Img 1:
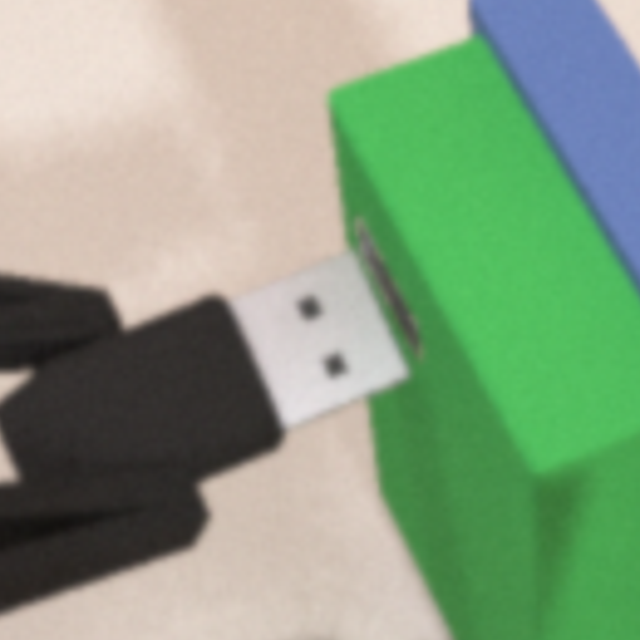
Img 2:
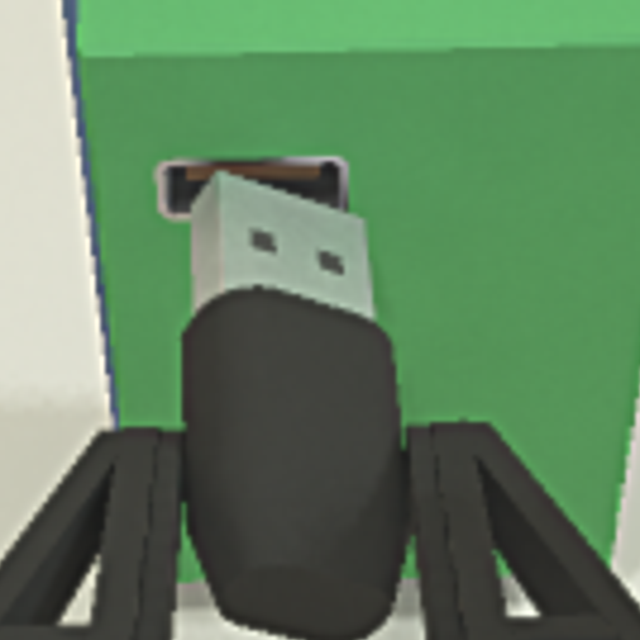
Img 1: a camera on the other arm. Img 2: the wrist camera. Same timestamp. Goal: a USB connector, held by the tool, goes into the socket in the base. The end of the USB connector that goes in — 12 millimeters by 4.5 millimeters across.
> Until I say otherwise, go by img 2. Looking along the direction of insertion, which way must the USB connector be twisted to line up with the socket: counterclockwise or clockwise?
counterclockwise
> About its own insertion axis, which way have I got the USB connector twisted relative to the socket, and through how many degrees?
Clockwise, through 29 degrees.
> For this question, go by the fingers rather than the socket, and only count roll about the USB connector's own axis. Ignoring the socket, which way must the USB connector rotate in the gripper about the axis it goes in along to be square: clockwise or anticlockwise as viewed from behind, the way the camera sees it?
anticlockwise
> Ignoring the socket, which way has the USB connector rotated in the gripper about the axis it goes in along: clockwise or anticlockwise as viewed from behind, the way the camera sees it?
clockwise
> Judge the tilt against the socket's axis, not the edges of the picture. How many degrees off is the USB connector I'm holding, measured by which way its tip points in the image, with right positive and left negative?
-2°
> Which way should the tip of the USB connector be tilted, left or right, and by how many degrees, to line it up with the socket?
Right, 2 degrees
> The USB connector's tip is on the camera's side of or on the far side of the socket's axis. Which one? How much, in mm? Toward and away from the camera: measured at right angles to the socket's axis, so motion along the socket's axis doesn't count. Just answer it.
far side, 0.8 mm
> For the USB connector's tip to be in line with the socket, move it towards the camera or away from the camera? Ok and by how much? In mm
towards, 0.8 mm
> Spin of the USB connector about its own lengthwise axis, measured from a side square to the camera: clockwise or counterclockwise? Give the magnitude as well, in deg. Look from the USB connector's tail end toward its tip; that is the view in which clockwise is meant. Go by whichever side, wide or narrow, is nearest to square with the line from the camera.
clockwise, 31°
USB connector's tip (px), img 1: (379, 315)
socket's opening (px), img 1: (388, 288)
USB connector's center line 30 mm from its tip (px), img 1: (54, 452)
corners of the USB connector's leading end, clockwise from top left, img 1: (354, 246), (411, 375), (403, 382), (347, 256)
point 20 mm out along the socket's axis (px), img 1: (172, 371)
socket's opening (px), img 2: (253, 188)
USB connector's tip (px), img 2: (277, 212)
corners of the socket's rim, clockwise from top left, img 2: (162, 165), (341, 161), (341, 210), (166, 214)
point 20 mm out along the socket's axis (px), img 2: (254, 407)
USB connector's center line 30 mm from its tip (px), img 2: (302, 559)
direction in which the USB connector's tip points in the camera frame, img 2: [-0.04, -0.75, 0.66]
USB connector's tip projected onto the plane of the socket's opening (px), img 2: (277, 195)
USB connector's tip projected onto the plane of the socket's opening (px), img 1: (397, 308)
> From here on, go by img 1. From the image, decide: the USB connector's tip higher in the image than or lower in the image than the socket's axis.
lower
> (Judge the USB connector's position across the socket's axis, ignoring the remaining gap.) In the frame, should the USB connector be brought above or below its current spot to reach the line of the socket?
Above
